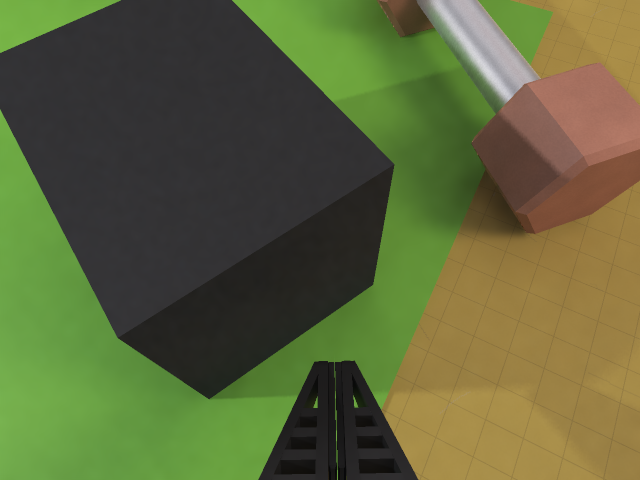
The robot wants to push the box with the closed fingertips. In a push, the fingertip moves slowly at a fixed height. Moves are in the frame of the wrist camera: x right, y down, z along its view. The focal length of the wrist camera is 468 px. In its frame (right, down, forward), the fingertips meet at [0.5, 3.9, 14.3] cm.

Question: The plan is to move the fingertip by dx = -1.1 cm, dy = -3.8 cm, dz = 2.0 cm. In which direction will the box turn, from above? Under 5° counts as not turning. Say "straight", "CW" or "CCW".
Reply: CCW

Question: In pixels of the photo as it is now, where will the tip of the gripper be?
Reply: [301, 244]

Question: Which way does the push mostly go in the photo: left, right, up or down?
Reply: up
